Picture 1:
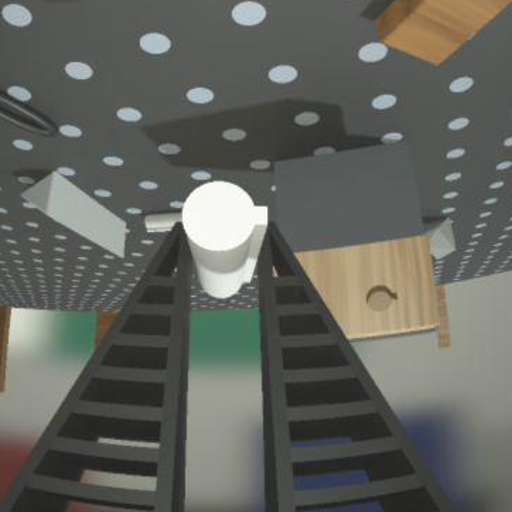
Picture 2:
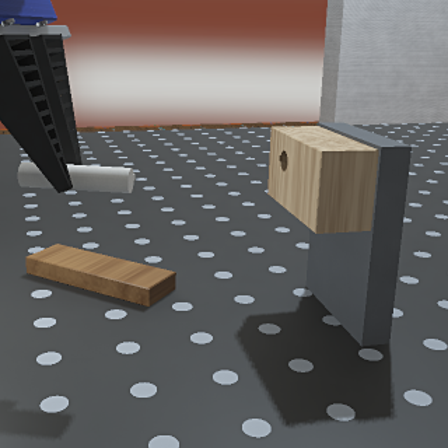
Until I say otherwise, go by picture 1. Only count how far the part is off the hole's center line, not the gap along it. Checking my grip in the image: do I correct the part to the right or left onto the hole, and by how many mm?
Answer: Right, 38.0 mm
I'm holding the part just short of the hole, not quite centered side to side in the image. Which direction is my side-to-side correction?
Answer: Rightward.
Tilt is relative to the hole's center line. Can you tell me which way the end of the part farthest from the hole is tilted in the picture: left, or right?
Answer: Right
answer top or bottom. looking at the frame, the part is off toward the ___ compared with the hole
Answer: bottom
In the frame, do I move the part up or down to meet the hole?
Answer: up
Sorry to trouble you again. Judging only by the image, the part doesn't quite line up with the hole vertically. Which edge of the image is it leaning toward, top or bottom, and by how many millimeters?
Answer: Bottom, 1.6 mm
